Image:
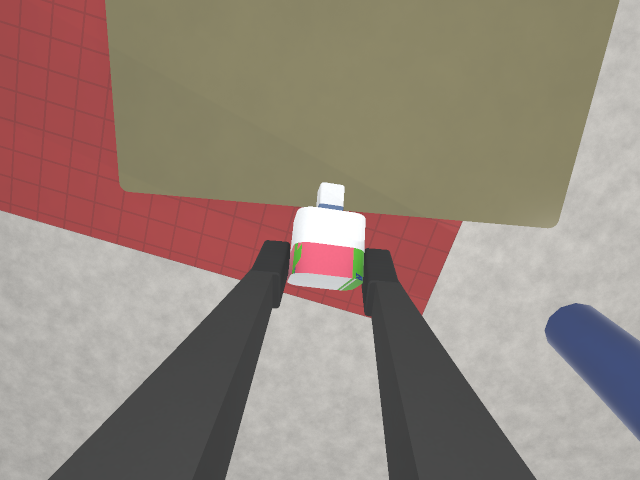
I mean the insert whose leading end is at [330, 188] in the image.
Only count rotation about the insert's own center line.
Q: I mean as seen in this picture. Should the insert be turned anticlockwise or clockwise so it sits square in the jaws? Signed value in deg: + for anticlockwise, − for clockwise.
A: 10
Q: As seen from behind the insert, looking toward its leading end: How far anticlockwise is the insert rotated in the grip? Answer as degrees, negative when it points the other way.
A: -10
